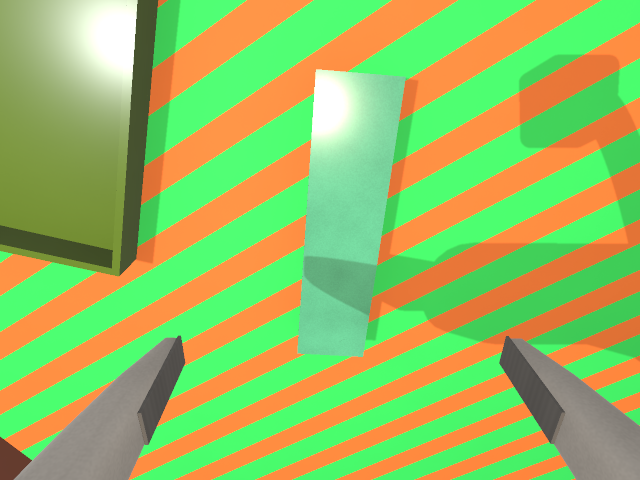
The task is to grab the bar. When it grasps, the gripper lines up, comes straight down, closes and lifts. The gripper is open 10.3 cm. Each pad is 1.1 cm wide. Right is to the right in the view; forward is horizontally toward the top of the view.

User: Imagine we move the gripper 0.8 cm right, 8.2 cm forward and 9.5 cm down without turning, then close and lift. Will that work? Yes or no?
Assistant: Yes
